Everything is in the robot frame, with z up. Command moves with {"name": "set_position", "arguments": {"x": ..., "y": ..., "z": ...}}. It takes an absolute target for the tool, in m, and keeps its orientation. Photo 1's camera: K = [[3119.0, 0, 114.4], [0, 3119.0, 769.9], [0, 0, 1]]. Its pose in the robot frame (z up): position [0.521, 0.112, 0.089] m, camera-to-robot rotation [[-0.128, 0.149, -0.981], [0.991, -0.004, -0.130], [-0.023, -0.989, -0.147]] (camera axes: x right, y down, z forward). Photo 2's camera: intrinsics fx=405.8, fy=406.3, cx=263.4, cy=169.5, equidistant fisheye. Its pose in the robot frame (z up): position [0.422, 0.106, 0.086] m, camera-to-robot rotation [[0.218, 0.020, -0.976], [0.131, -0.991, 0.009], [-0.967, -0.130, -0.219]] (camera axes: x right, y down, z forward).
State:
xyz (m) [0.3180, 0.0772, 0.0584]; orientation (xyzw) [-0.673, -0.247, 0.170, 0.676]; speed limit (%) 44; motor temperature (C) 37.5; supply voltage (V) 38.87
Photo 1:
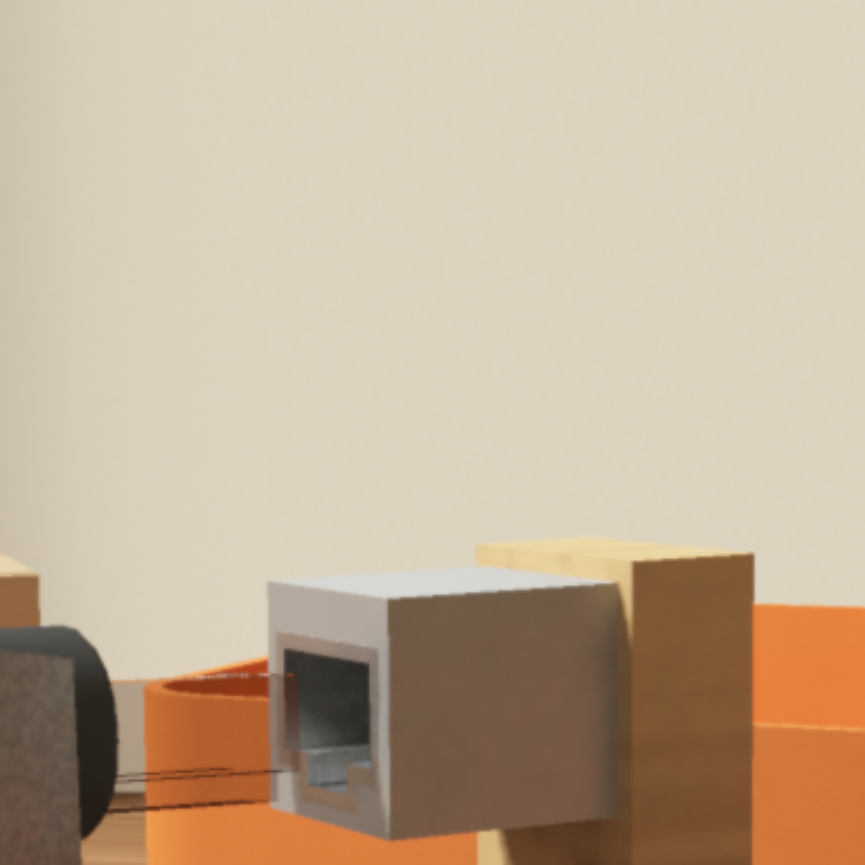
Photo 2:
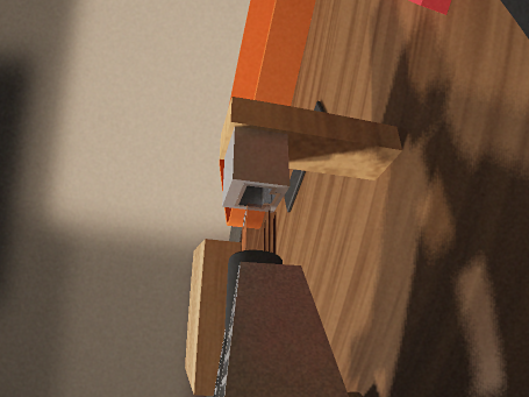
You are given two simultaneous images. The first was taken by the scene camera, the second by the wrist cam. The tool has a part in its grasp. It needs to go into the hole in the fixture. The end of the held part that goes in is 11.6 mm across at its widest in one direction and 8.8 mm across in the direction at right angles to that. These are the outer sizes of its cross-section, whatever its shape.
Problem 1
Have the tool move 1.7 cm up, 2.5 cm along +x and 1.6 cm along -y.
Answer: {"name": "set_position", "arguments": {"x": 0.3430, "y": 0.0612, "z": 0.0754}}
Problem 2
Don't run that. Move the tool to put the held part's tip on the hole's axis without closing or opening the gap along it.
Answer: {"name": "set_position", "arguments": {"x": 0.3190, "y": 0.0779, "z": 0.0592}}
